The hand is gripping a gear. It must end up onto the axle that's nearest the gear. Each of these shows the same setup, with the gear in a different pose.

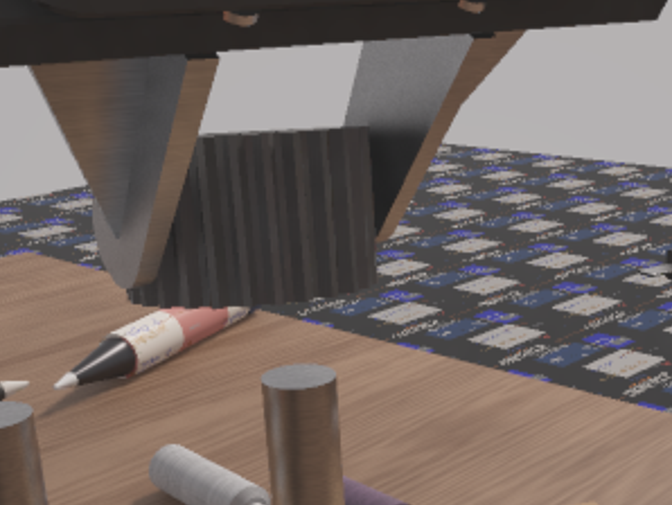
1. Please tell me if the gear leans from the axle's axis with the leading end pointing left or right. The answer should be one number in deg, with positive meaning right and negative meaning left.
0
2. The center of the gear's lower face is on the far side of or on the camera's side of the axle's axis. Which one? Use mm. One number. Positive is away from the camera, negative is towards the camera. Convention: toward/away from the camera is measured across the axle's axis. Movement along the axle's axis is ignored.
2
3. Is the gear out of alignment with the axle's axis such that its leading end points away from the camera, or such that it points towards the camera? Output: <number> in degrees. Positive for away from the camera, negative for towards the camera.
-7

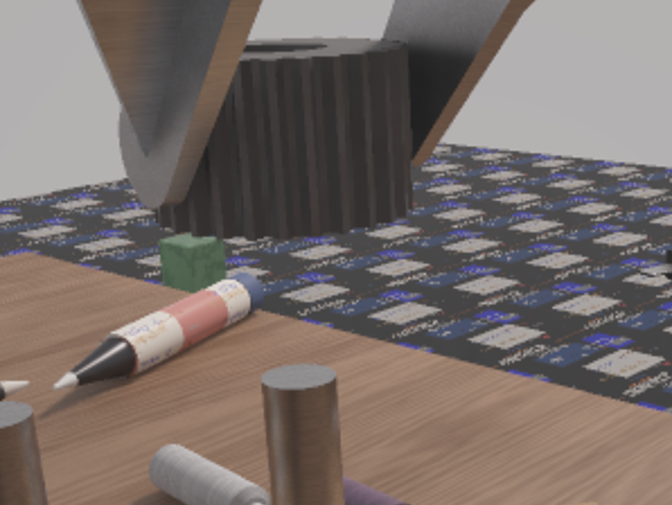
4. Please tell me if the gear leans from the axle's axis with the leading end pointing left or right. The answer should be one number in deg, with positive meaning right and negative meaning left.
0
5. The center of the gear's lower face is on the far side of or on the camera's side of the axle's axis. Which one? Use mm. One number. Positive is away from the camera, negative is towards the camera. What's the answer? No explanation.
0
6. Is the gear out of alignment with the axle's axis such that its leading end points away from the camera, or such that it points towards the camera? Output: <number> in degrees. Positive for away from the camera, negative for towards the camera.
0

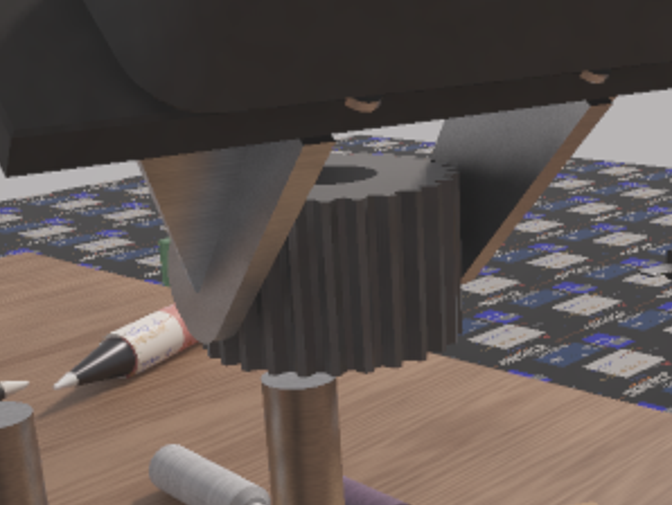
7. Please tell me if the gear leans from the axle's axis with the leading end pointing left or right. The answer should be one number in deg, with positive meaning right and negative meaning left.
0
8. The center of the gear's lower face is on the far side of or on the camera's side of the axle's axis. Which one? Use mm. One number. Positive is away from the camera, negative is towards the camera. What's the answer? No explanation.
-9
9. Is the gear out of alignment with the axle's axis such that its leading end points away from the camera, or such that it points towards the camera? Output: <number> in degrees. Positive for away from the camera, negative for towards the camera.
0

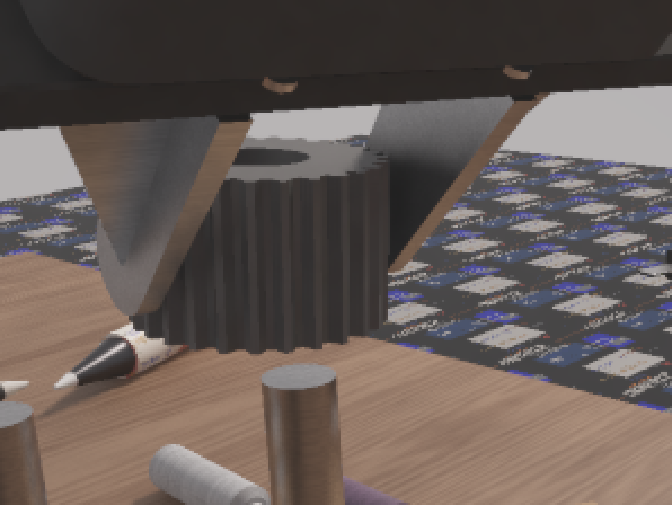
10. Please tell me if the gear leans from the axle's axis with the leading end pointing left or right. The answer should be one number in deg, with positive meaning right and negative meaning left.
-3
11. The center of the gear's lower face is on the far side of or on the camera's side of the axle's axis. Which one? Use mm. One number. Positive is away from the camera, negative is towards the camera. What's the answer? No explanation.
-4

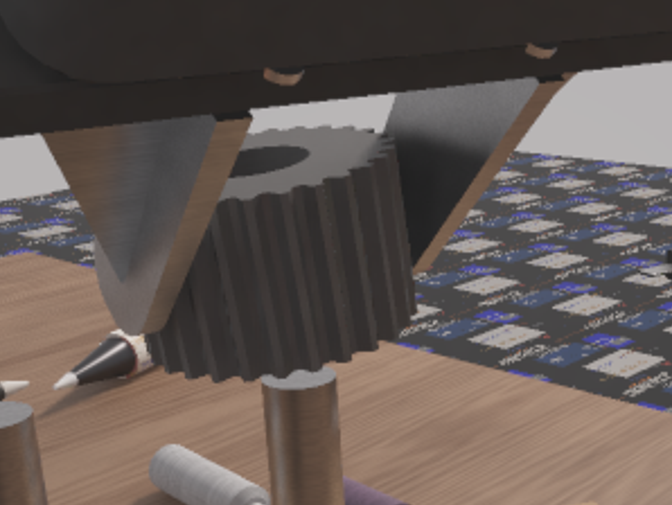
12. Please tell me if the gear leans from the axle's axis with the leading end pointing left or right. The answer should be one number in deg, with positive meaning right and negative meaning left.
6
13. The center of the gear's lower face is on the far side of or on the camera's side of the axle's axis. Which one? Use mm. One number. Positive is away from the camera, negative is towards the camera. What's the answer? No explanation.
-16
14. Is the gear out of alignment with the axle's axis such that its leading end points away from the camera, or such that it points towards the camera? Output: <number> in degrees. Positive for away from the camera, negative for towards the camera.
4

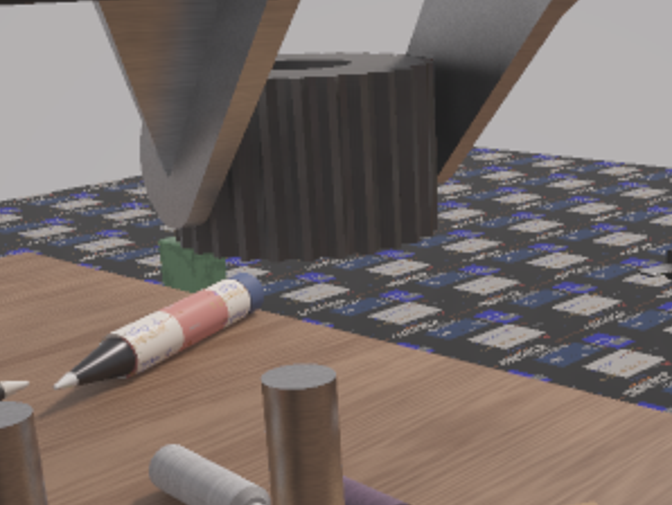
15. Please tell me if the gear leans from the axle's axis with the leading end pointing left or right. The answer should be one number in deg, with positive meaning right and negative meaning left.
0
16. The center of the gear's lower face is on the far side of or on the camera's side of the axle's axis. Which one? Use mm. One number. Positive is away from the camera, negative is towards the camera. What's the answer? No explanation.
-5
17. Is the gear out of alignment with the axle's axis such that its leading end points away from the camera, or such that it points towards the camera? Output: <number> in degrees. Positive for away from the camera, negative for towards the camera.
0
